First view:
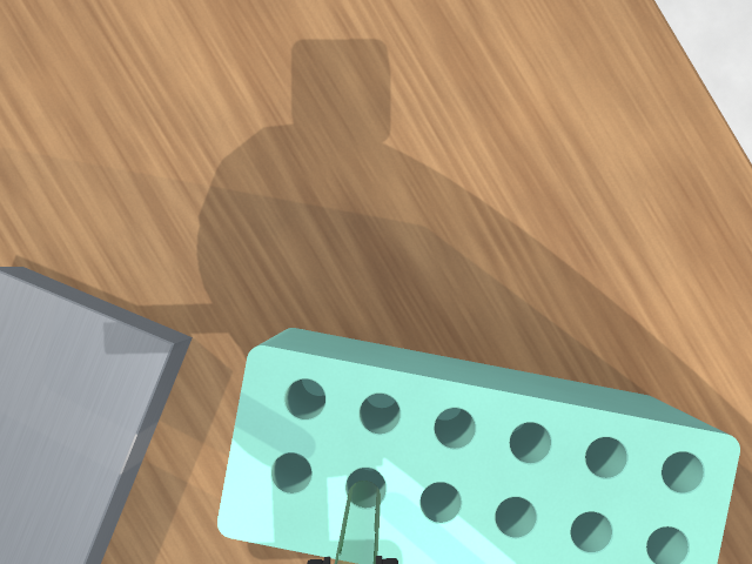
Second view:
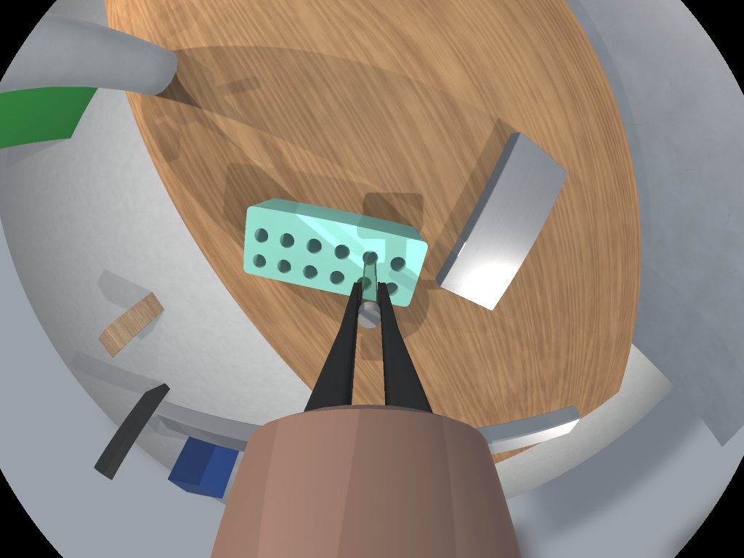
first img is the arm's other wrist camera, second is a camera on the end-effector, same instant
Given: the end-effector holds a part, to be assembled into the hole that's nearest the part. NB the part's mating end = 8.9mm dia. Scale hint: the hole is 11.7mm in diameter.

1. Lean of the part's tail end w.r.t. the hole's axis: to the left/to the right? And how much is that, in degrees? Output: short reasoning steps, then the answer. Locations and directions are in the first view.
Tip at (364,495)
30 mm back along its center line: (358,546)
If it were straight, that would be at (358,546)
The difference has a component of 0.2 px to the right
At about 4.51 px/mm, that's 0.2 / 4.51 = 0.0 mm
Its tail end leans asin(0.0 / 30) = 0° that way
Answer: 0 degrees
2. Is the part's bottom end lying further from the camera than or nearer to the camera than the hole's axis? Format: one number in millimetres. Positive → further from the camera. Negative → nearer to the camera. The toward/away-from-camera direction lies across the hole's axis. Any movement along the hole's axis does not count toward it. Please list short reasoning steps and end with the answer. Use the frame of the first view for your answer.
The first view: tip at (364,495), hole at (365,488)
The second view: tip at (370,264), hole at (370,258)
Let g be the gap along the axis, d the offset away from the first view's camera, and s the offset to the right in the first view
s ≈ -0.1 mm
In the first view it looks 1.9 mm out along the axis: 0.35 g + 0.94 d = 1.9
In the second view it looks 4.3 mm out along the axis: 0.33 g - 0.93 d - 0.15 s = 4.3
Solving: g = 9.1 mm, d = -1.4 mm
Answer: -1.4
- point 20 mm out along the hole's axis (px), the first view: (362,516)
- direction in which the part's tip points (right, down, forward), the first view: [0.03, -0.02, 1.00]
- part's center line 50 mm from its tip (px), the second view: (369,295)
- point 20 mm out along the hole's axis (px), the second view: (370,267)
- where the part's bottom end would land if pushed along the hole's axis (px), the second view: (370,259)
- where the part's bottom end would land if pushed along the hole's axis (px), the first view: (365,483)
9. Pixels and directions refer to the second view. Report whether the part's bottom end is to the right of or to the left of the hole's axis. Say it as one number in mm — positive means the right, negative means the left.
-0.1
